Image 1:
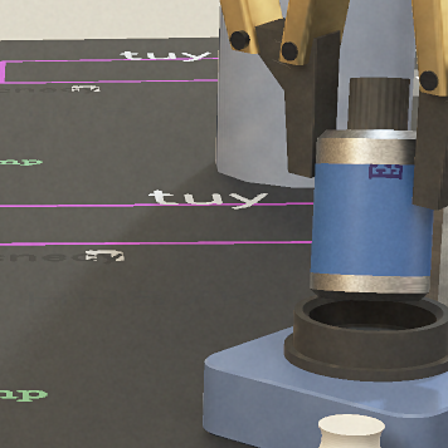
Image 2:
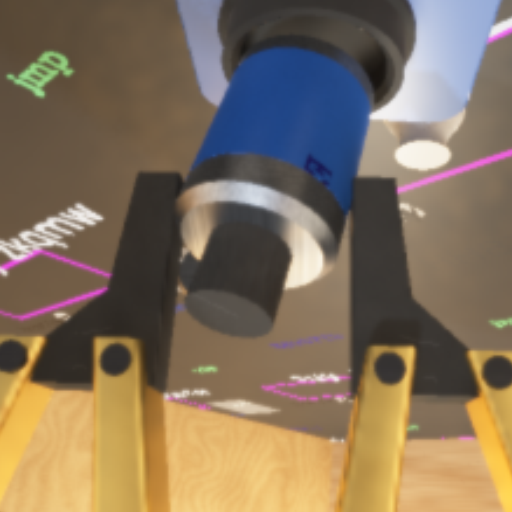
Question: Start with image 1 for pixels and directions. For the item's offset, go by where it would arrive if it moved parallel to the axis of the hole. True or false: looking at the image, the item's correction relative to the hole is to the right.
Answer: True

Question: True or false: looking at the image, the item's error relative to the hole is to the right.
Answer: False

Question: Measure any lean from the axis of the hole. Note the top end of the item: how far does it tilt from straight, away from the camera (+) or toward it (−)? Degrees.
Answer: 14°

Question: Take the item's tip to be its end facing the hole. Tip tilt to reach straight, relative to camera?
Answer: 14° away from the camera.
